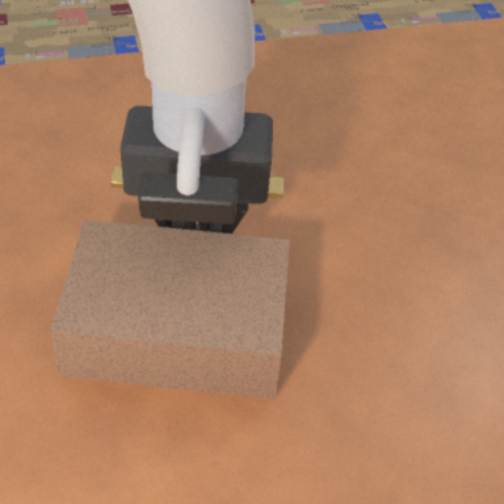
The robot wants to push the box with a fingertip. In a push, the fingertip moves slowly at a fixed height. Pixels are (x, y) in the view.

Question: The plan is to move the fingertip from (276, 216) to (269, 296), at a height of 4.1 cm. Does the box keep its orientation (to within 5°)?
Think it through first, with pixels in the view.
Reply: In the view, it goes mostly down.
The center of mass is at (176, 306). Projected to the push's height, it's at (176, 295).
The push's line passes right of the center of mass.
Pushing down, right of the center of mass, turns it clockwise.
Answer: No.
